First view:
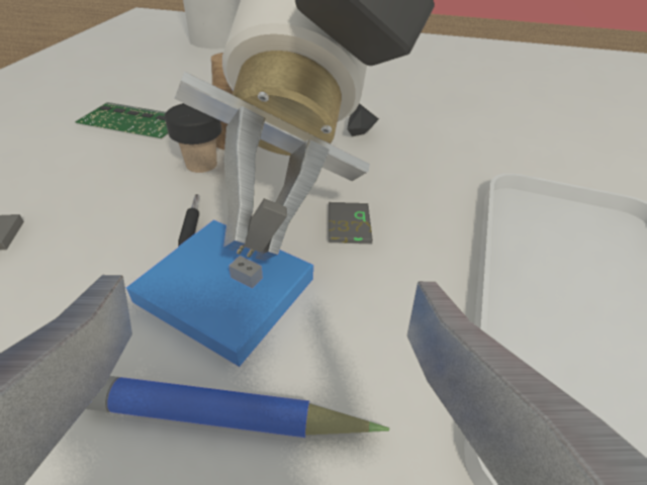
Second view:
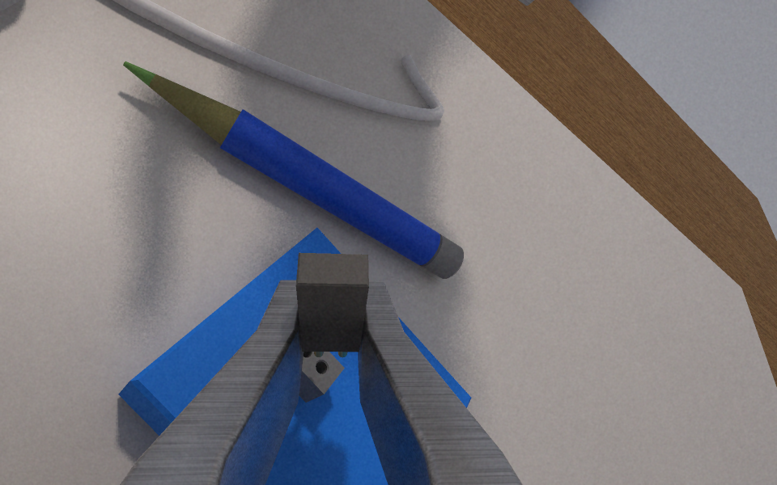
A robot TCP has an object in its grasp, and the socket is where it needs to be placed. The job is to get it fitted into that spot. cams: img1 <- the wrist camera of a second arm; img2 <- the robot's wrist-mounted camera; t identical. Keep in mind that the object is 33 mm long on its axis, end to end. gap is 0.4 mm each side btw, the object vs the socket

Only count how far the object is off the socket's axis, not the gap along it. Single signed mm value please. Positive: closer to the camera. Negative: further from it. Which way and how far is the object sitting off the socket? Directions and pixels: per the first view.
-0.7
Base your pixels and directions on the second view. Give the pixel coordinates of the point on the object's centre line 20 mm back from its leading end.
(332, 308)
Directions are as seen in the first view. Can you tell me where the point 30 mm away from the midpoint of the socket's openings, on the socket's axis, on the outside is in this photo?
(238, 217)
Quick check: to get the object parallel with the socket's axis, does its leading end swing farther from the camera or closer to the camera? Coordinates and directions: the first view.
closer
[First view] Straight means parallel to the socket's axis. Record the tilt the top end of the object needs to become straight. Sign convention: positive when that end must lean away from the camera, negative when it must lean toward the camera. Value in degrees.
7.8°
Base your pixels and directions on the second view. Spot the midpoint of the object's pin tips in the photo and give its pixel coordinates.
(330, 353)
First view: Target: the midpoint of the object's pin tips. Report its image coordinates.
(243, 254)
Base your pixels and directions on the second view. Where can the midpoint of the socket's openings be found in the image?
(314, 359)
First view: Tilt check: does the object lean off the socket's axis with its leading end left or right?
left
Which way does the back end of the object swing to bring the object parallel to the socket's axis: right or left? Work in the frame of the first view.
left
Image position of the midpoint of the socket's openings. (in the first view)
(245, 265)
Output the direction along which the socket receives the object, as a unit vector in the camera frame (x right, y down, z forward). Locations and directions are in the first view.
[-0.03, 0.73, 0.68]
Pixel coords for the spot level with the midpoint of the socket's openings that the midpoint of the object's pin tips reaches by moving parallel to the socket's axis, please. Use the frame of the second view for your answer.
(314, 362)
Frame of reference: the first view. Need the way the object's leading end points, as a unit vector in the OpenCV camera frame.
[-0.52, 0.62, 0.58]
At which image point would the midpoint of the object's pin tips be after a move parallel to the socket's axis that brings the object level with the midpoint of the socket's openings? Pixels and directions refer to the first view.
(244, 264)
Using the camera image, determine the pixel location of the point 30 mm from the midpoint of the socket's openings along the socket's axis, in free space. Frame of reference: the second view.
(393, 313)
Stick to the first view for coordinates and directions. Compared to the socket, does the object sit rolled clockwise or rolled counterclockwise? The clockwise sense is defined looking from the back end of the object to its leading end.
counterclockwise
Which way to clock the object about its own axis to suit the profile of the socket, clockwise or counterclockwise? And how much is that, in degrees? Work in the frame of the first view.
36.7 degrees clockwise
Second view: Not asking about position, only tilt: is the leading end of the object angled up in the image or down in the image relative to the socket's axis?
down
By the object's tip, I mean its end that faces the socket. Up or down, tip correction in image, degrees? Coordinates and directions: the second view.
Up 19.7°
